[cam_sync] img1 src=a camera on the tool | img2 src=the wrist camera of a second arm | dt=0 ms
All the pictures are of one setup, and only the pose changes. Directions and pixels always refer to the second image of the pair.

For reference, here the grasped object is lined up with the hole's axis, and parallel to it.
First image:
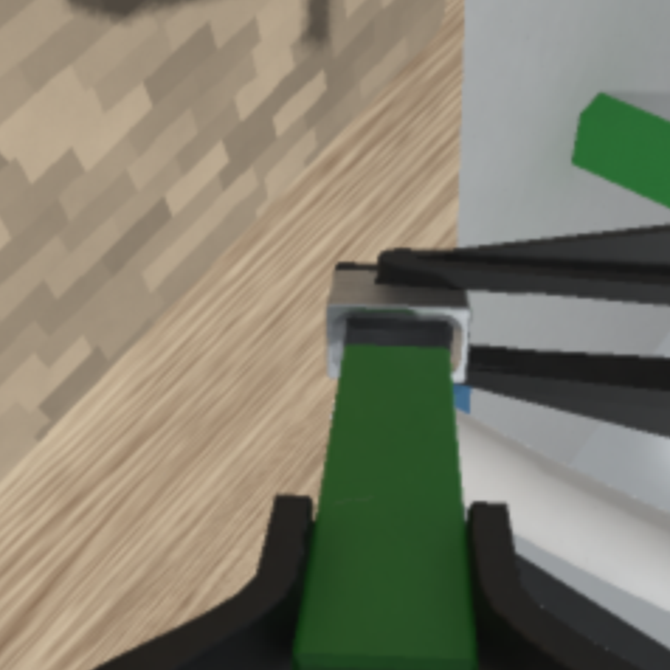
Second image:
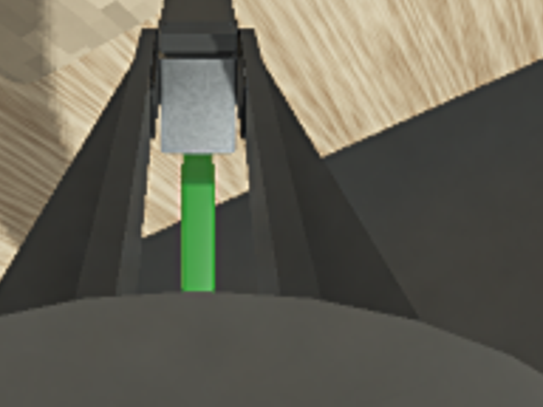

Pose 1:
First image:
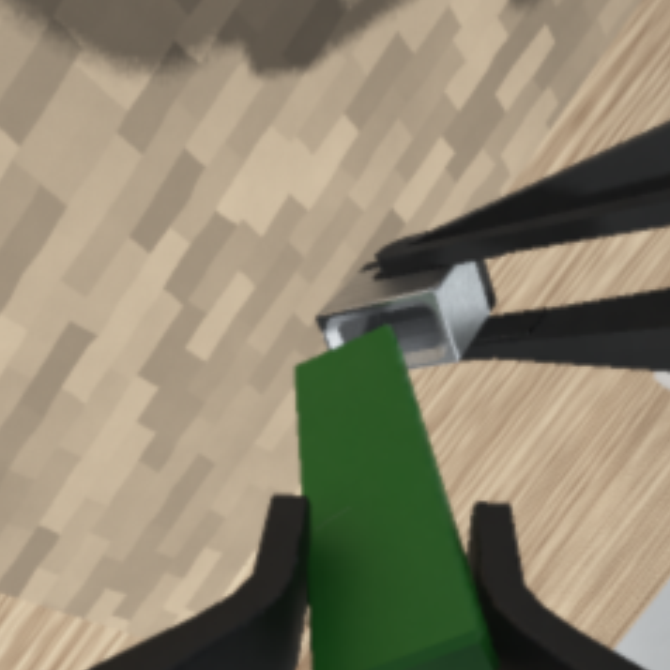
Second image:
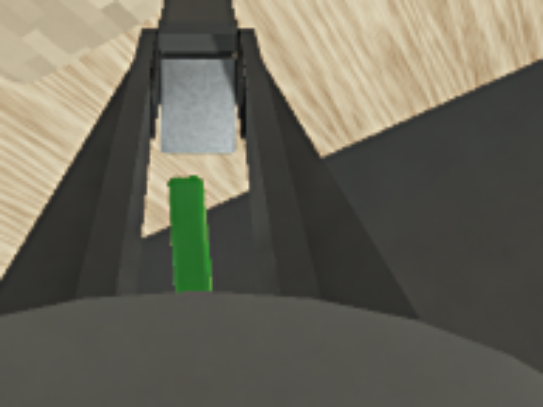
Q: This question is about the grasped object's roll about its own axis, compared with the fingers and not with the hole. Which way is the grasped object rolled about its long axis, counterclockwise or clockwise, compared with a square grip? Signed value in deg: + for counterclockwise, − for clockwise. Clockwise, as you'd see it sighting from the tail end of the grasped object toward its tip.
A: 24
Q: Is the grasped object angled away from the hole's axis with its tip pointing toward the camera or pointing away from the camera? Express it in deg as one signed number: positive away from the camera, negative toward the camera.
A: 29
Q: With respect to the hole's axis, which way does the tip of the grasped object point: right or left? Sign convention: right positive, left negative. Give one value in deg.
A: -4

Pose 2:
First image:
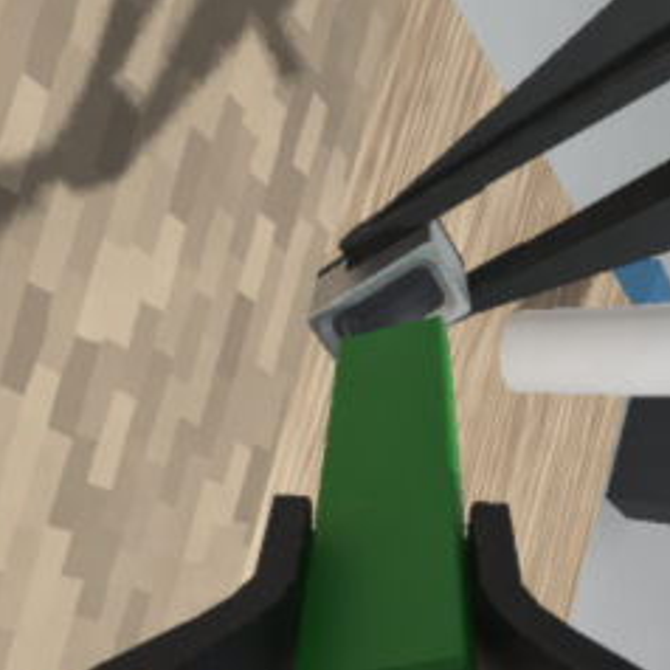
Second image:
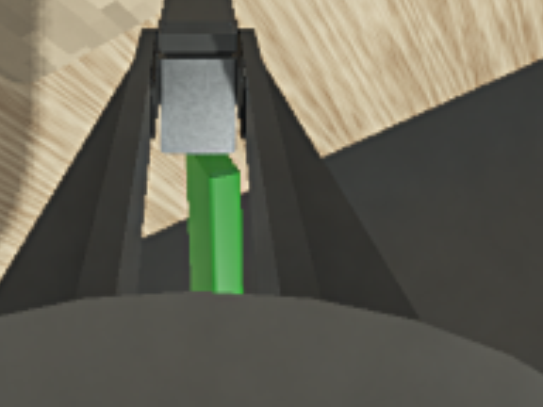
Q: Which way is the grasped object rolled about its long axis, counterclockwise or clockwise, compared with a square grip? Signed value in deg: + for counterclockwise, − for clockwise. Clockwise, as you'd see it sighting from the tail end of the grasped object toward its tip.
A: 17
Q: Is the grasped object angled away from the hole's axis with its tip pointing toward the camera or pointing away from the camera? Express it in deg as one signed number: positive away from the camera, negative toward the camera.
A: -1
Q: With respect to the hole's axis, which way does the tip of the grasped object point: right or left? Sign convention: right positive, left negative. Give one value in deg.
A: -2
